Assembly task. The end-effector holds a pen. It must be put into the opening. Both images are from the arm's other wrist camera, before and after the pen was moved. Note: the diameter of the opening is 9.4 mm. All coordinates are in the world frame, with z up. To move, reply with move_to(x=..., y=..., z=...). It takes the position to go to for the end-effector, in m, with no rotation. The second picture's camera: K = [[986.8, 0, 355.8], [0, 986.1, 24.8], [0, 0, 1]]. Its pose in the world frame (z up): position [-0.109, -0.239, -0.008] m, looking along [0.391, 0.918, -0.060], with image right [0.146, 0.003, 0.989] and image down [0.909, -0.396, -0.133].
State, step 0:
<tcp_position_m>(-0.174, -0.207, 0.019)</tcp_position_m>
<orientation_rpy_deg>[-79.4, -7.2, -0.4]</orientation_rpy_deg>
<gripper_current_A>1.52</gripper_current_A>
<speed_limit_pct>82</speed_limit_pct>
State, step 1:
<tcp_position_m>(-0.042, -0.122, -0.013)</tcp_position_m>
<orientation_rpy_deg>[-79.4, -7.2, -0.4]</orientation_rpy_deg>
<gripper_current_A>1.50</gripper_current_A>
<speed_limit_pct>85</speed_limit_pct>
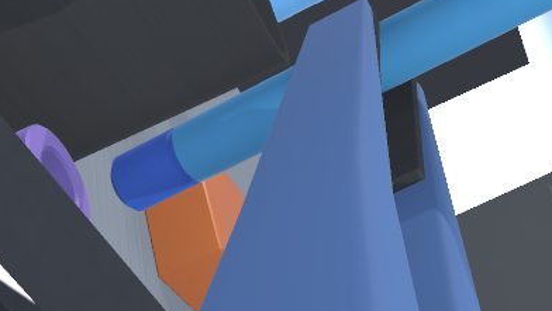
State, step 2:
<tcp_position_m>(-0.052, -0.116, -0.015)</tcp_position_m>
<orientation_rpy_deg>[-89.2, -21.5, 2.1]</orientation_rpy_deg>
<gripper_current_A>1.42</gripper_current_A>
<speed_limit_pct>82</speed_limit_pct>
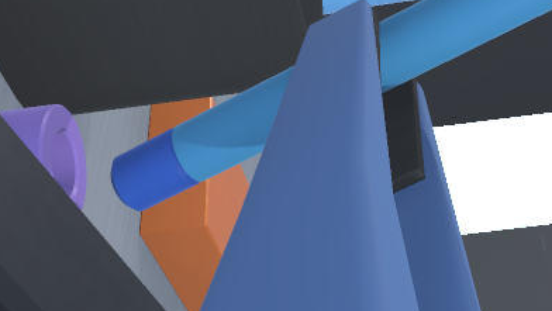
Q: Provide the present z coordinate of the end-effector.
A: -0.015 m
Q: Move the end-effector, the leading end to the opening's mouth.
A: move_to(x=-0.059, y=-0.120, z=-0.021)
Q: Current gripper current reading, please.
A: 1.42 A
